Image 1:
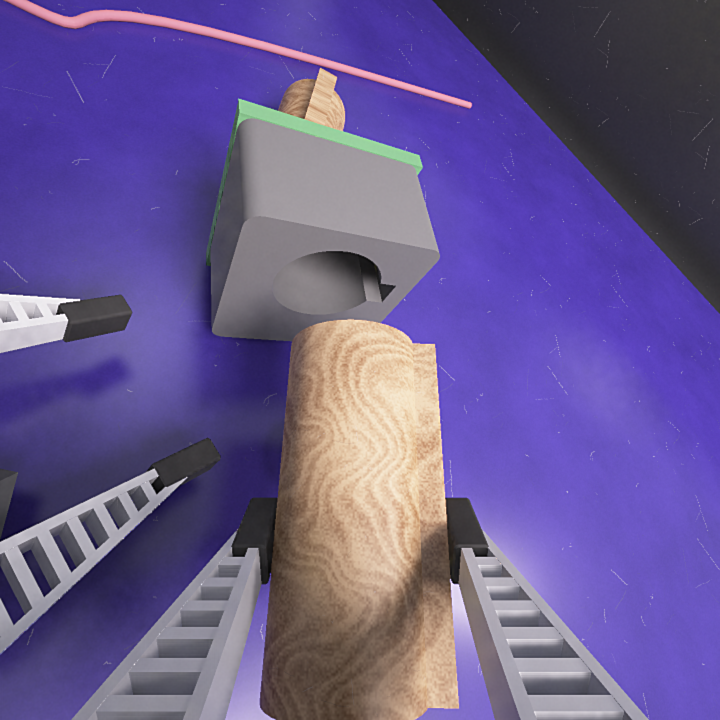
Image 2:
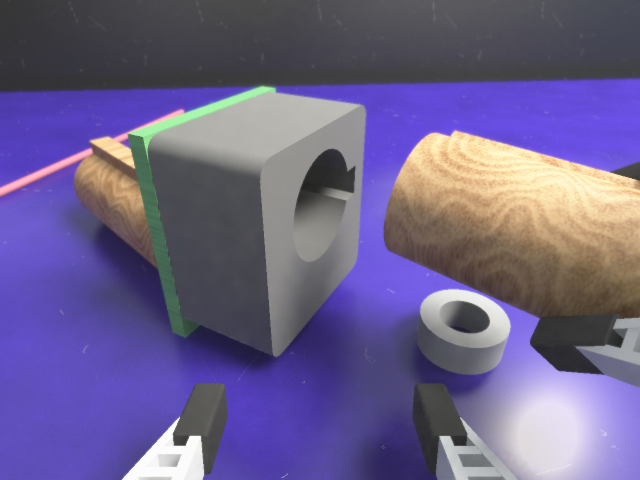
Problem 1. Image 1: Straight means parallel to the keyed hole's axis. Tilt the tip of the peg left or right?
Left

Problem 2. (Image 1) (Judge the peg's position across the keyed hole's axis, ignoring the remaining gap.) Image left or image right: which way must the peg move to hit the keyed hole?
Image left

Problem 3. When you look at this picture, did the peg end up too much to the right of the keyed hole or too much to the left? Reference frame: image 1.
right

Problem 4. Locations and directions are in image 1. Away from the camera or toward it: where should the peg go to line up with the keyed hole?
Away from it

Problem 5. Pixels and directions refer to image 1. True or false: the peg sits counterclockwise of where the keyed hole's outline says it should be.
True.

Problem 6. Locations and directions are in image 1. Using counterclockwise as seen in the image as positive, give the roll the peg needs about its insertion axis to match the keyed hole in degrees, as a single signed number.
-25
